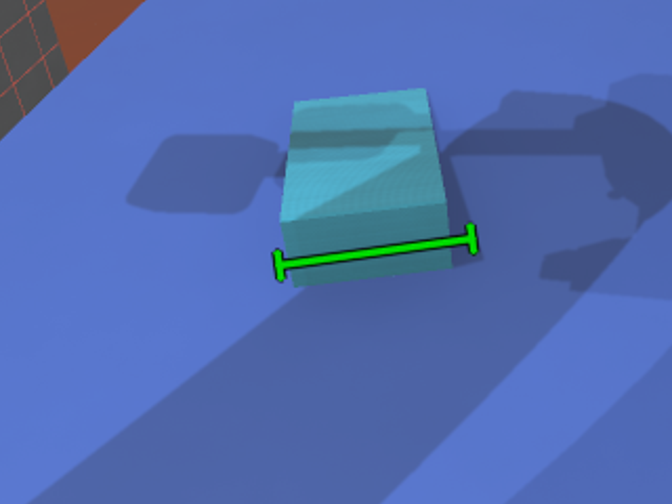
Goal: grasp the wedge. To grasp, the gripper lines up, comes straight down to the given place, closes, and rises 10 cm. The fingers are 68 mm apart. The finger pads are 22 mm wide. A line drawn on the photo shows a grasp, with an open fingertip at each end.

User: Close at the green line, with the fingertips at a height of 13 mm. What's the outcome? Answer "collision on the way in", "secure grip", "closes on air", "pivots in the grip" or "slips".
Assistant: secure grip
